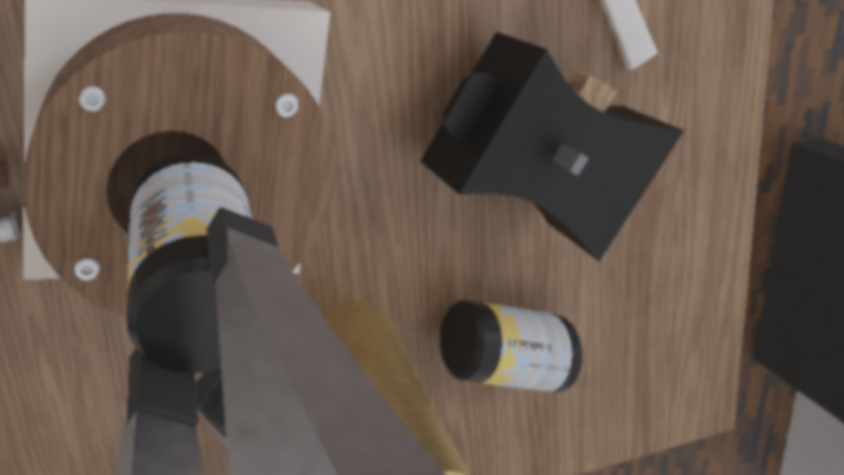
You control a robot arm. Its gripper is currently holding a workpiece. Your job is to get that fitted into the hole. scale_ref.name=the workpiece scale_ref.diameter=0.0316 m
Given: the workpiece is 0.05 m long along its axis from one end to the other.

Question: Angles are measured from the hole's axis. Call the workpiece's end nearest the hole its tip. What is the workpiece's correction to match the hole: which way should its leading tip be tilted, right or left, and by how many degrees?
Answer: Left, 5 degrees
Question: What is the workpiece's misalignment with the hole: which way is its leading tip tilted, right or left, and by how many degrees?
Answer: Right, 5 degrees
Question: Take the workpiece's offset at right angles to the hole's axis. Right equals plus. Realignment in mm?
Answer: -4.5 mm
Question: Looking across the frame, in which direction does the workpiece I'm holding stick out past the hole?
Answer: To the right.
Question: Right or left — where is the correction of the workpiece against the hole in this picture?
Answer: Left
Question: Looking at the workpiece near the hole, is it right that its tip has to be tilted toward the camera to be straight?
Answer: No
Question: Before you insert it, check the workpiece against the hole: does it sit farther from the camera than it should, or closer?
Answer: Farther
